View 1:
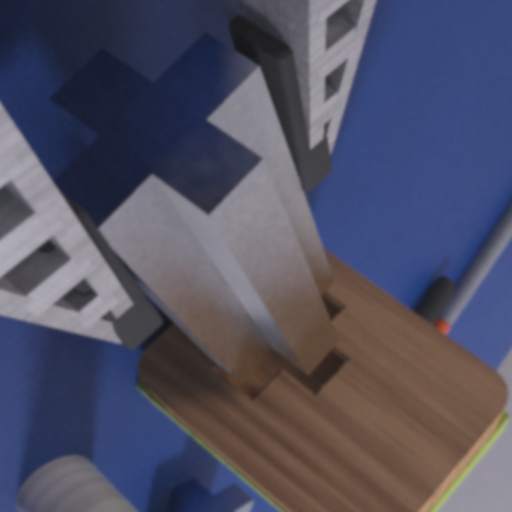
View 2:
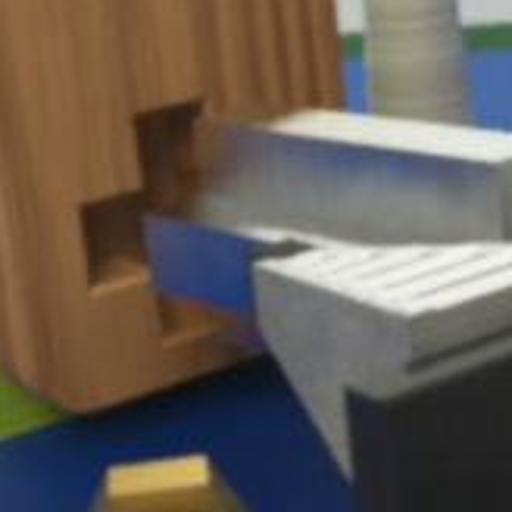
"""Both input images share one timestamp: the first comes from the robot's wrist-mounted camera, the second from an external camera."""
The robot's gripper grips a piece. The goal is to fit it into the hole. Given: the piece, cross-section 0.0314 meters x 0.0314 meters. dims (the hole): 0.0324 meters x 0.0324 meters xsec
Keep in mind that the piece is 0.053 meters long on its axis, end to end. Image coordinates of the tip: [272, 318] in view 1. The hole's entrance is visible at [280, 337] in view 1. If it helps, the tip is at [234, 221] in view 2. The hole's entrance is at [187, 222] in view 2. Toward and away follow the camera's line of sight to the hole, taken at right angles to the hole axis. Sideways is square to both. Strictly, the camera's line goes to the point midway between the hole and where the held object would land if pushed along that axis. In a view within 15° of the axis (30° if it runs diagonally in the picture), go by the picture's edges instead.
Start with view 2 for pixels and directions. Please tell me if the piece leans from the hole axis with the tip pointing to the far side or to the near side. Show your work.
Tip at [234, 221]
20 mm back along its center line: [336, 242]
If it were straight, that would be at [322, 245]
The difference has a component of 13.6 px to the far side
At about 6.05 px/mm, that's 13.6 / 6.05 = 2.2 mm
Its back end leans asin(2.2 / 20) = 6° that way, so its tip points to the near side
Answer: Near side
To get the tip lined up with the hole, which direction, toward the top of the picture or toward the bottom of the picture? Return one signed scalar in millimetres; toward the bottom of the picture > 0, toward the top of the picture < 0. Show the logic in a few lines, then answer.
Tip at [234, 221], hole at [187, 222]
Gap along the axis ≈ 10.9 mm
Pushed straight in, it lands at [191, 210]
Its miss has a component of 12.5 px toward the top of the picture
Scale that way ≈ 7.02 px/mm
Offset = 12.5 / 7.02 = 1.8 mm
Answer: 1.8
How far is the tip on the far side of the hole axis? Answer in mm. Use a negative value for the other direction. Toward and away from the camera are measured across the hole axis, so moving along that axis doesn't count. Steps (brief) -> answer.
View 2: tip at [234, 221], hole at [187, 222]
View 1: tip at [272, 318], hole at [280, 337]
Let g be the gap along the axis, d the offset away from view 2's camera, and s the offset downward in view 2
s ≈ -1.8 mm
In view 2 it looks 6.3 mm out along the axis: 0.56 g + 0.83 d = 6.3
In view 1 it looks -0.2 mm across the axis (right is positive): -1.0 d - 0.04 s = -0.2
Solving: g = 10.8 mm, d = 0.3 mm
Answer: 0.3
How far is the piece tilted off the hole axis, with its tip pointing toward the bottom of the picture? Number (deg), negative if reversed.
3
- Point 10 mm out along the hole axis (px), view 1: [271, 314]
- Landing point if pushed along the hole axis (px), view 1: [281, 343]
